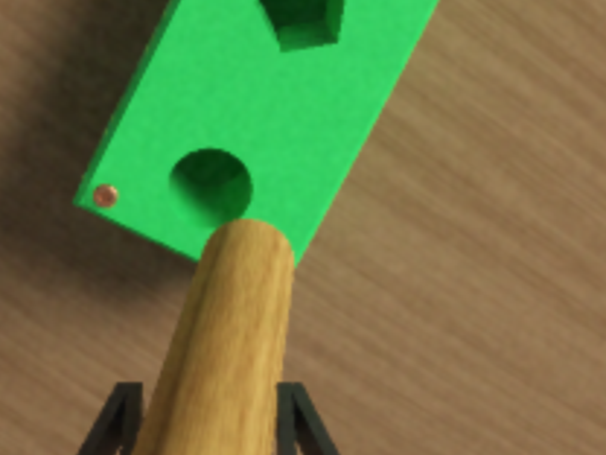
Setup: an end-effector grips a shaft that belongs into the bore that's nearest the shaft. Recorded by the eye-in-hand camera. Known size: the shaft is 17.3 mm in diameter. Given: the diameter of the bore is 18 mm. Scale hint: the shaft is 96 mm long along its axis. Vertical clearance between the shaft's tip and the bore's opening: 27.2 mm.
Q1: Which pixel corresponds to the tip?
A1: (247, 262)
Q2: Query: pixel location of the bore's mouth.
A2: (209, 189)
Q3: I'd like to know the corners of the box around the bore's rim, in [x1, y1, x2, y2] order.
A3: [166, 147, 252, 229]
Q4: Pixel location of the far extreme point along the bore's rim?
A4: (210, 229)
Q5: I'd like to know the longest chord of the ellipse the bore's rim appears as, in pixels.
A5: 86 px
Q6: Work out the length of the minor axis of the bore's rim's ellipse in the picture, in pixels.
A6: 81 px
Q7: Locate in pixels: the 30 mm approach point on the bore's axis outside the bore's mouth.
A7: (208, 238)
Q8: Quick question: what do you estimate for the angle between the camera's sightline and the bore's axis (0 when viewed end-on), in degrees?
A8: 18 degrees
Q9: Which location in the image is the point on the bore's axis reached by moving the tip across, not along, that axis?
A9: (208, 233)
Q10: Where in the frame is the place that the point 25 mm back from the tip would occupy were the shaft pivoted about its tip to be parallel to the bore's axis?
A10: (250, 316)
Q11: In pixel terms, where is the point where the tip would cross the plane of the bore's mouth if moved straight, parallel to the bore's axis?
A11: (244, 215)
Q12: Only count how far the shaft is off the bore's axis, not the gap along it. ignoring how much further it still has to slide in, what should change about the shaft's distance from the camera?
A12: make it closer
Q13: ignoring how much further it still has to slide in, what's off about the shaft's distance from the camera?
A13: it's too far
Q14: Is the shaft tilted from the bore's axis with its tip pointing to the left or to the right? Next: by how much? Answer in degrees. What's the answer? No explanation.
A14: right, 6 degrees
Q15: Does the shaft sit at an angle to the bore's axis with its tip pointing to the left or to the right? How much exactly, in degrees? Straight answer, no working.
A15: right, 6 degrees
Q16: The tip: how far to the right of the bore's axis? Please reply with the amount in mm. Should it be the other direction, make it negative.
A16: 7
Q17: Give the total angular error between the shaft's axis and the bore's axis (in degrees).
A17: 6 degrees
